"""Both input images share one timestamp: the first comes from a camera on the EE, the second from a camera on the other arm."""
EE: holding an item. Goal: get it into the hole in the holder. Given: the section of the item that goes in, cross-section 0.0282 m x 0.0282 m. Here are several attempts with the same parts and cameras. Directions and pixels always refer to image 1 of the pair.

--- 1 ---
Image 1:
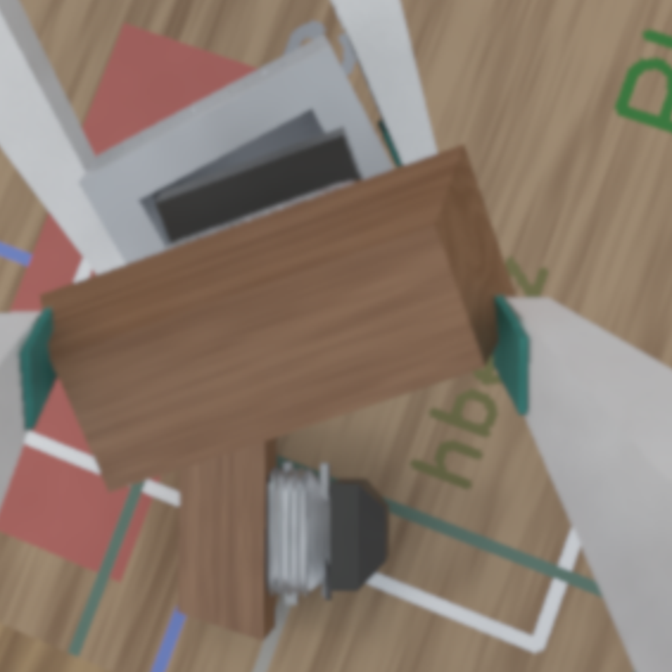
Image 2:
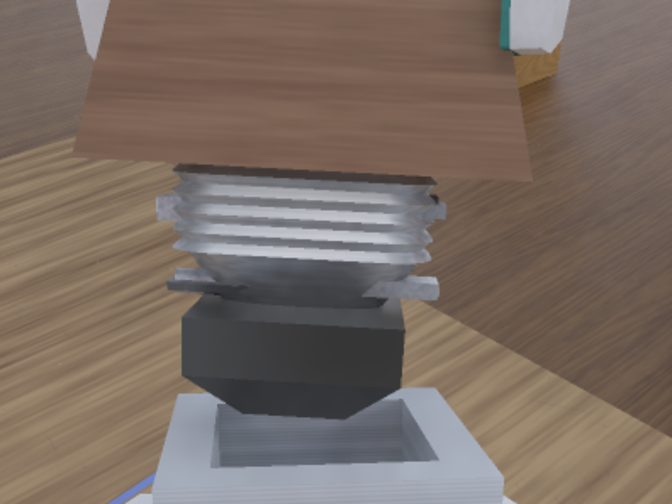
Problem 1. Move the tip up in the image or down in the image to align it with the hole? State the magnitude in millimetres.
1.3 mm down
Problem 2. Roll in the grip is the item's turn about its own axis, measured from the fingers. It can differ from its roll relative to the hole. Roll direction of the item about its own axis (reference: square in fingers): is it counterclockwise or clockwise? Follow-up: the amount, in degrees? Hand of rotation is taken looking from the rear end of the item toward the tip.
19.1 degrees counterclockwise
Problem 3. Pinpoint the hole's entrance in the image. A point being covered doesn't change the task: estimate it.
(271, 239)
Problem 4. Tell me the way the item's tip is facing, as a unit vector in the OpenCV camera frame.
[0.04, -0.24, 0.97]

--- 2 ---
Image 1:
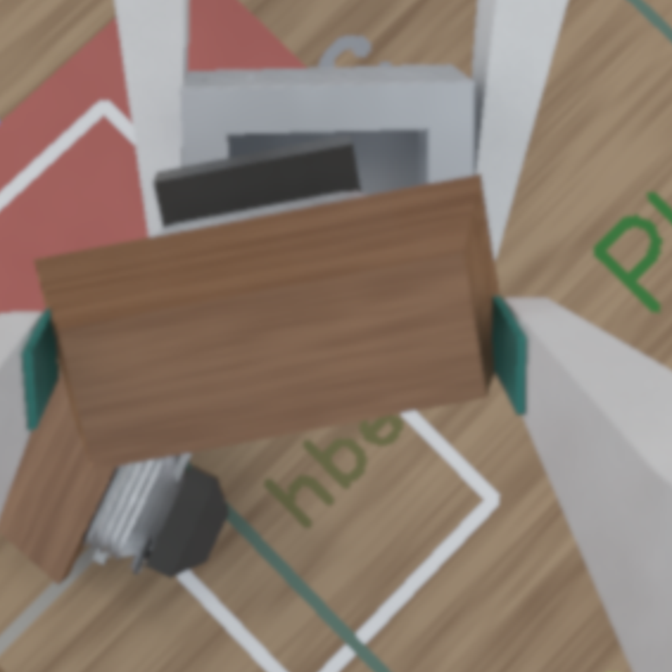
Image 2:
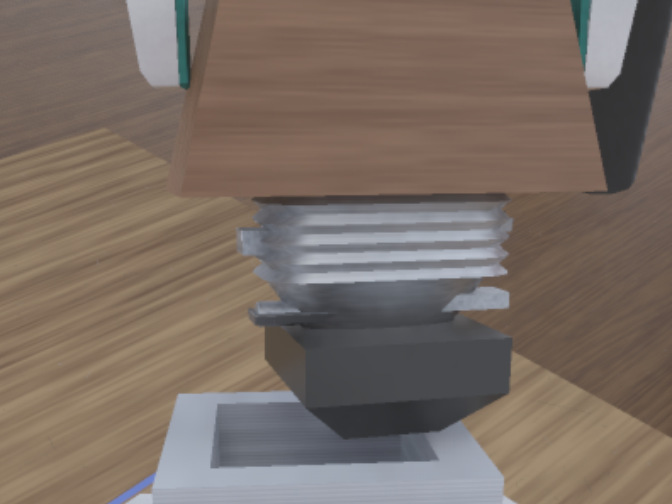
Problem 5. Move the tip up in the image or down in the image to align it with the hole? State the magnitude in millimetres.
0.5 mm up
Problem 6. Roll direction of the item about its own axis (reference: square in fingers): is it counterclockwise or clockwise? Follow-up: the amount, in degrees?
9.5 degrees counterclockwise
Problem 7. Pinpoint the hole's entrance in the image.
(329, 229)
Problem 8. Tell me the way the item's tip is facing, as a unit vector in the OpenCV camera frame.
[-0.02, -0.25, 0.97]

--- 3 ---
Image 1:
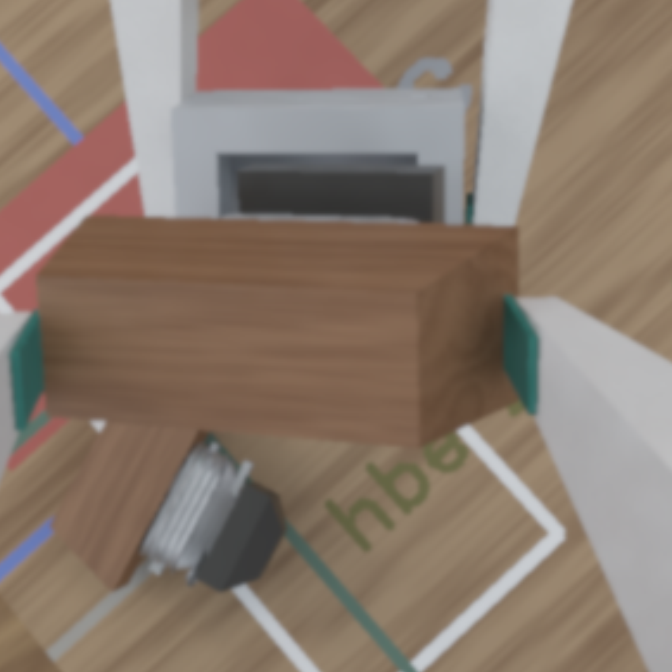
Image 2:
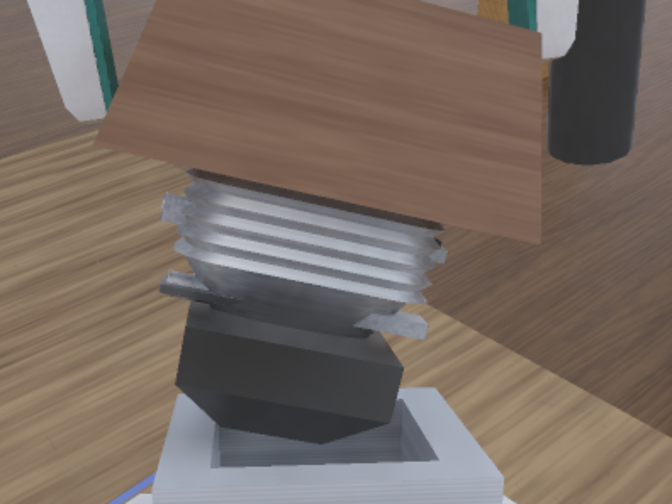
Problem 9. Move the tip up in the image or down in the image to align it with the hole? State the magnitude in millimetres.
0.7 mm down
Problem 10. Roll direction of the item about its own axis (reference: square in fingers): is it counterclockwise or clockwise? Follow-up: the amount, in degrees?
0.7 degrees counterclockwise
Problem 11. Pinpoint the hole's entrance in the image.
(318, 251)
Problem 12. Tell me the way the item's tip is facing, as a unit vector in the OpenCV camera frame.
[0.32, -0.19, 0.93]

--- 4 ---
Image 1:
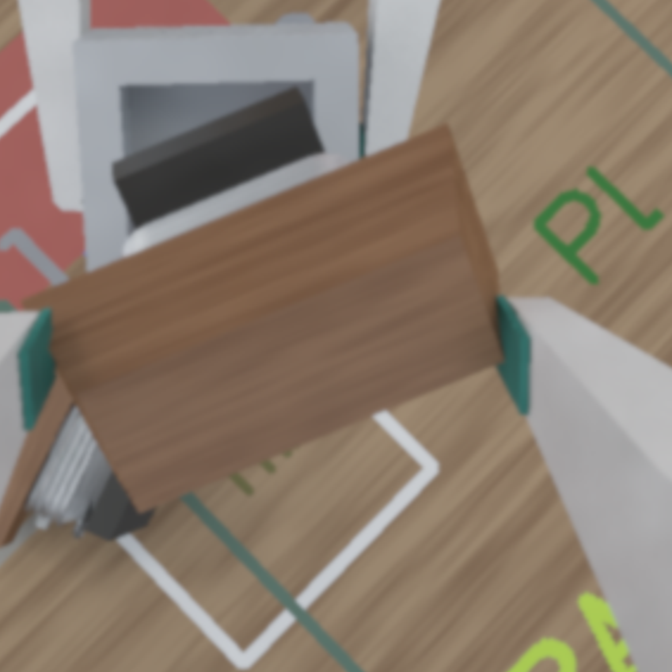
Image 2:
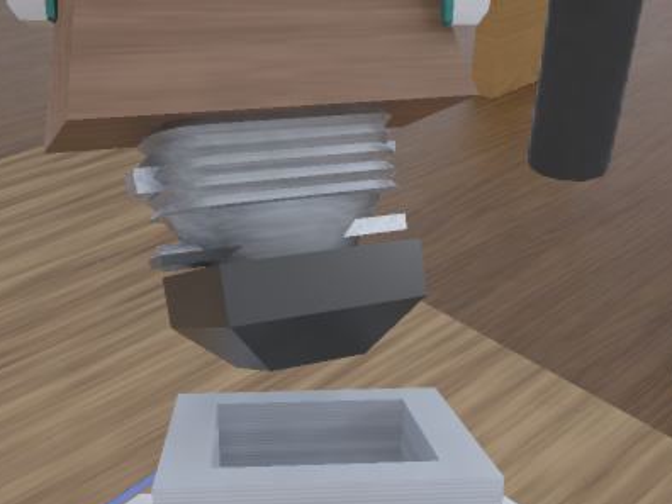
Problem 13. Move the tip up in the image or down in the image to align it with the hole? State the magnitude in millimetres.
0.1 mm up
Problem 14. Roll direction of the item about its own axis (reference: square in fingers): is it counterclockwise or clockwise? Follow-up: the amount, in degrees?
19.7 degrees counterclockwise
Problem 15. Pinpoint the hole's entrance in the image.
(220, 178)
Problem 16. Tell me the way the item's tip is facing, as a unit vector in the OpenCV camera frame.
[-0.15, -0.38, 0.91]

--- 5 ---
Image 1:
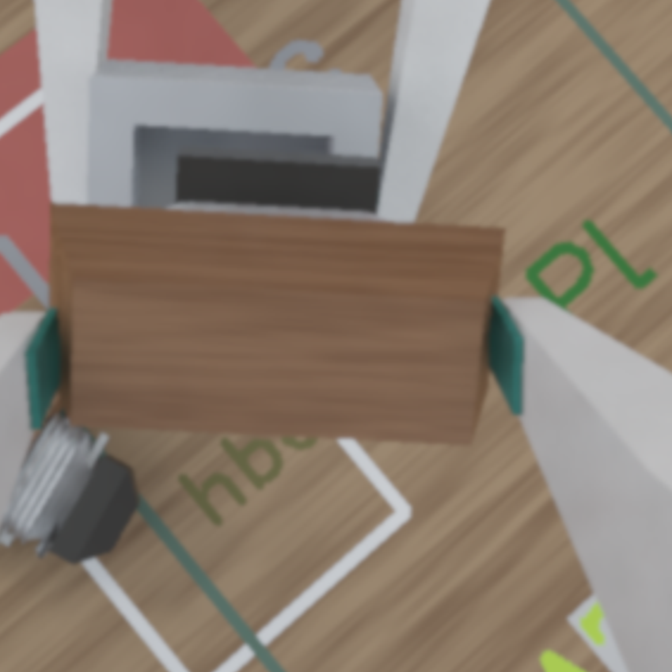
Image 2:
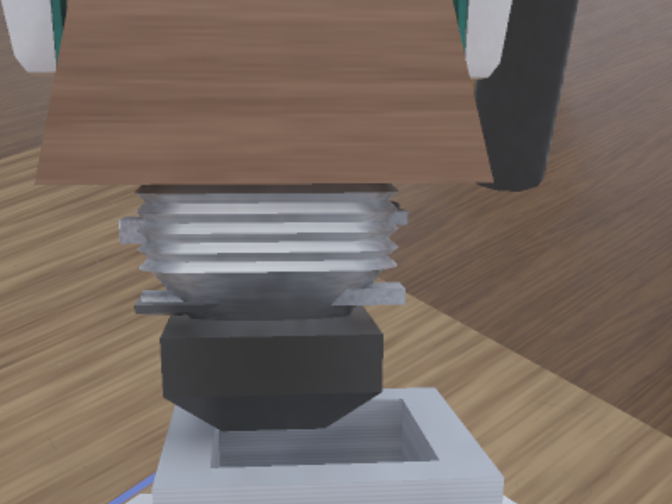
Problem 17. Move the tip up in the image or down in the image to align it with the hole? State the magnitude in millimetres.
0.5 mm up
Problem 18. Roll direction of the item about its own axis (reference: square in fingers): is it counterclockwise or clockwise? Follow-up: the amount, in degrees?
4.9 degrees clockwise
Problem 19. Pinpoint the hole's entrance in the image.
(229, 227)
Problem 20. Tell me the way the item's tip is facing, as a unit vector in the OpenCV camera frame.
[-0.02, -0.25, 0.97]

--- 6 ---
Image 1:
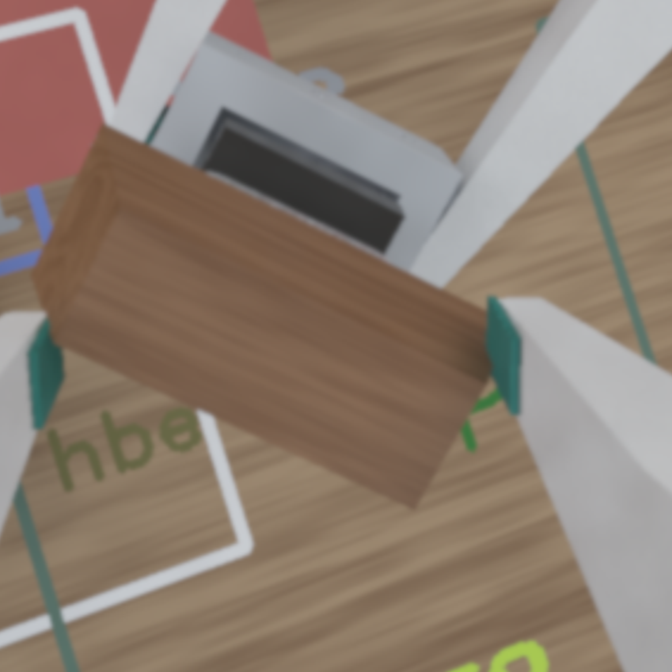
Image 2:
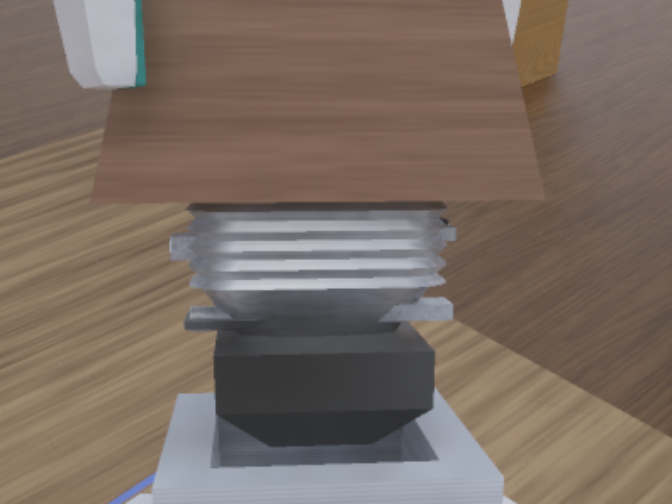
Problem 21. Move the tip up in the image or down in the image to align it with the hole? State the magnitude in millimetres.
0.7 mm down
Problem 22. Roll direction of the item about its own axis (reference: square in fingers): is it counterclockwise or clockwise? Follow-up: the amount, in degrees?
28.3 degrees clockwise
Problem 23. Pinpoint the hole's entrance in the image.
(267, 238)
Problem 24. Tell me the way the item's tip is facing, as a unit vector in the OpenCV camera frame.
[-0.02, -0.25, 0.97]
